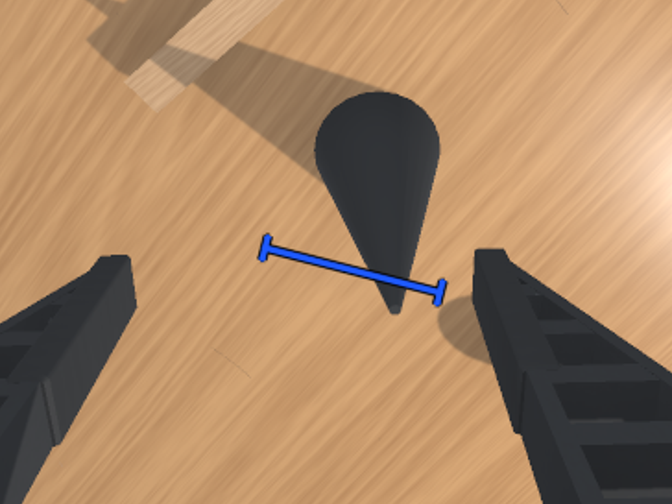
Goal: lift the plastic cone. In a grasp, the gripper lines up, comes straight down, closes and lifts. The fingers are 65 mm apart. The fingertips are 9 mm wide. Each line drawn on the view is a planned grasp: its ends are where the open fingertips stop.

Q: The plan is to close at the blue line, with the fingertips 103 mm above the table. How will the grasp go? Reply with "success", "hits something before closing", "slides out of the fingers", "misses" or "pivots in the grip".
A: success
